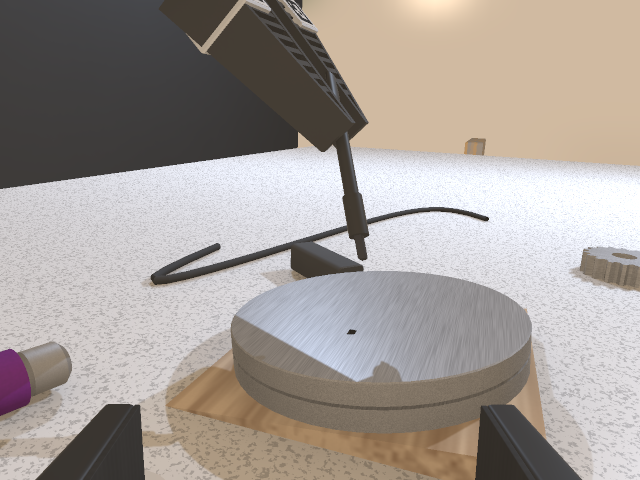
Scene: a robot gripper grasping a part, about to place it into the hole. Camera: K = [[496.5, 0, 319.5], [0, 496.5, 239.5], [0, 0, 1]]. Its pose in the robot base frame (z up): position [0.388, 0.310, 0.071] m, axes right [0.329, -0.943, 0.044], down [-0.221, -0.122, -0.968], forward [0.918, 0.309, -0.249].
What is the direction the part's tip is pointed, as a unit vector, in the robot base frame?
[-0.43, -0.34, -0.83]
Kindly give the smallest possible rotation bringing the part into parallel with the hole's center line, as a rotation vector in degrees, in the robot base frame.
[16, -26, 3]
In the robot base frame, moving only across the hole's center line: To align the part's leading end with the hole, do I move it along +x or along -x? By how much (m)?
0.0044 m -x
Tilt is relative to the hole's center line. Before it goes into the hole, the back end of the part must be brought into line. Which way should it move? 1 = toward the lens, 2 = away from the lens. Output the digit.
1
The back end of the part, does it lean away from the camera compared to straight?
Yes
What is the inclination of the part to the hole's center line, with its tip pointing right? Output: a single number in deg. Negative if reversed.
8
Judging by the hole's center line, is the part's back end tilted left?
yes
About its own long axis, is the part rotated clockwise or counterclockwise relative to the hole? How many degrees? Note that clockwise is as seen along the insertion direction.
Hard to tell from this view: probably between 24° clockwise and 13° counterclockwise. I'd look again from closer, or from another side.
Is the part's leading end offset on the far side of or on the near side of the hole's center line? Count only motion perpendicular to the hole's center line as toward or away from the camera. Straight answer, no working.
far side
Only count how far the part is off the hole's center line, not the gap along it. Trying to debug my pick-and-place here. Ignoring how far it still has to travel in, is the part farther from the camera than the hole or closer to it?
Farther
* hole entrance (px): (352, 332)
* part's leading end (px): (363, 259)
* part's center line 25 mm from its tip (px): (350, 188)
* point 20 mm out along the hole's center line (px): (349, 273)
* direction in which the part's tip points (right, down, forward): [0.15, 0.94, -0.29]
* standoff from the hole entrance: 0.0238 m
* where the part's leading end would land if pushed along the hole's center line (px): (365, 327)
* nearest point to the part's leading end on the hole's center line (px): (349, 262)
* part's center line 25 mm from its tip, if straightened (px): (360, 182)
